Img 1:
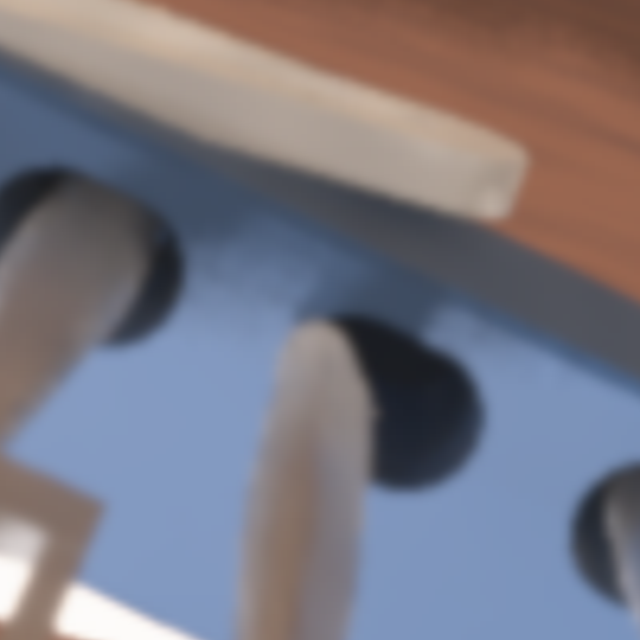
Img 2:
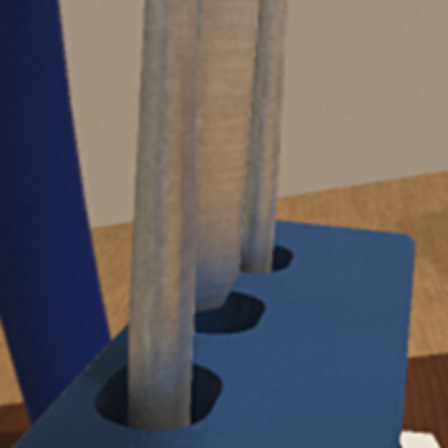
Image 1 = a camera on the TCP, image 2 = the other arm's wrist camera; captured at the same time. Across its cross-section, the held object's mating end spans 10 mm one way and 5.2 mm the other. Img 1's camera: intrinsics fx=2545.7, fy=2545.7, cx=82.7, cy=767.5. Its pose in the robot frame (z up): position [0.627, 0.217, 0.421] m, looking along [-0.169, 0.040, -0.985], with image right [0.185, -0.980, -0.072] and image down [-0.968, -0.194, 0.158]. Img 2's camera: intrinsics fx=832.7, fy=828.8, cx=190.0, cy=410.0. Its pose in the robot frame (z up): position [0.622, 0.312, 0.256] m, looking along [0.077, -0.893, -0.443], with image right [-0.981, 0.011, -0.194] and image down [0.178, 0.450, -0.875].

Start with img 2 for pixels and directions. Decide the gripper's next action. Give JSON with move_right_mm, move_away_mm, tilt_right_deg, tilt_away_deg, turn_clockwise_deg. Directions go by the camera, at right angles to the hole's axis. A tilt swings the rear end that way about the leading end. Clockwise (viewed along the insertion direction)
{"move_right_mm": 2.0, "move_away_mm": 4.5, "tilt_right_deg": 0, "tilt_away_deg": 0, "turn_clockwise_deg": -41}
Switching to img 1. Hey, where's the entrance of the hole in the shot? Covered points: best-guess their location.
(379, 404)
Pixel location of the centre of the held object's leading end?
(328, 373)
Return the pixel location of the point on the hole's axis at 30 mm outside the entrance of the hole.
(370, 513)
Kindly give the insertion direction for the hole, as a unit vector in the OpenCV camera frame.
[0.13, -0.38, 0.92]
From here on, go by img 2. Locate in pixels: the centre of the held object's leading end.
(201, 305)
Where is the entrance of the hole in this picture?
(216, 310)
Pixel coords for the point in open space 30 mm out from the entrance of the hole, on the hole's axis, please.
(230, 67)
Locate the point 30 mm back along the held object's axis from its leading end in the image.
(214, 48)
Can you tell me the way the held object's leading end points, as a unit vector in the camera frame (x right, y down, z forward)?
[-0.04, 0.89, 0.46]
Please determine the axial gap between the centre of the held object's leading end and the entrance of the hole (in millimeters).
2.2 mm
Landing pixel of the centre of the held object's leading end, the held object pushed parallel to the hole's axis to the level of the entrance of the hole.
(200, 322)
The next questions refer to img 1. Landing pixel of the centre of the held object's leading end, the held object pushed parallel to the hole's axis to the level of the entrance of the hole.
(329, 366)
